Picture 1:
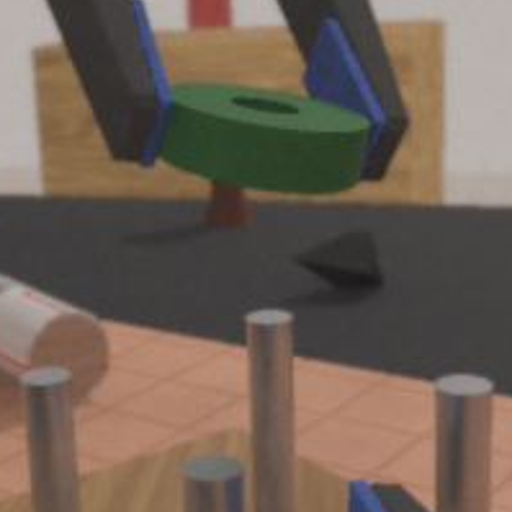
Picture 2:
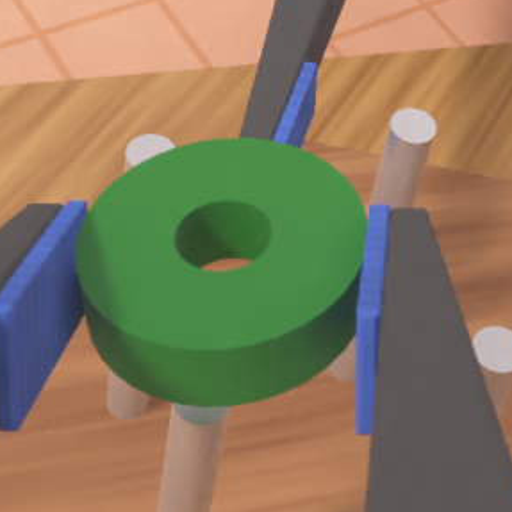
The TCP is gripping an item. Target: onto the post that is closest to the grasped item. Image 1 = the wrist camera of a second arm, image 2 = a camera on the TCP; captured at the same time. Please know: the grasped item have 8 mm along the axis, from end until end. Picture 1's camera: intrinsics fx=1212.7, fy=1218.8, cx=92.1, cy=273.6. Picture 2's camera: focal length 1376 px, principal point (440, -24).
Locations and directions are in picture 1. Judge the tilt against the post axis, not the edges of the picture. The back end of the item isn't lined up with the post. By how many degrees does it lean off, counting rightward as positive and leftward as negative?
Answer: +12°

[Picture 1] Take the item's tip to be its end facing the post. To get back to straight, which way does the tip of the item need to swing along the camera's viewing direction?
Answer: Toward the camera

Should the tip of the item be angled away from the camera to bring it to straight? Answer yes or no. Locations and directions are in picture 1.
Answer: no

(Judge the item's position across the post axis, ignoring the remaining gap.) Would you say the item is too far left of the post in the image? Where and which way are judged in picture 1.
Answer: Yes
